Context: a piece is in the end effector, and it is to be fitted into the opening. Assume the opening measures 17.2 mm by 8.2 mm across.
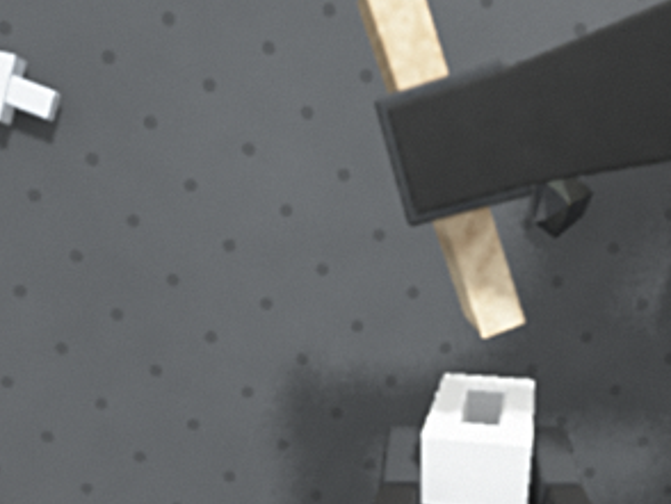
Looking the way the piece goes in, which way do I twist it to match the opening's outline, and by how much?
Clockwise, 18.5°

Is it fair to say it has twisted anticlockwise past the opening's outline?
Yes

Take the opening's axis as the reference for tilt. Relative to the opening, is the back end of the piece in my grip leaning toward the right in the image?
No

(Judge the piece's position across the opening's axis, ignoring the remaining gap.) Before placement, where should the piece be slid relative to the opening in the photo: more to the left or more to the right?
It should be slid more to the left.

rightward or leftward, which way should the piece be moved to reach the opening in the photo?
leftward

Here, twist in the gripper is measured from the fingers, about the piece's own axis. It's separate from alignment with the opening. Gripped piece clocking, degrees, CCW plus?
+17.6°

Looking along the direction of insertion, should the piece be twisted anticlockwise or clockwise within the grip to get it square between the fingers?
clockwise

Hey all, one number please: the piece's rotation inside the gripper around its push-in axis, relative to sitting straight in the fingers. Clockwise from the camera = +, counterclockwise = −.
-17.6°

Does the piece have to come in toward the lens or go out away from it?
out

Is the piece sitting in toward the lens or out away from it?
in
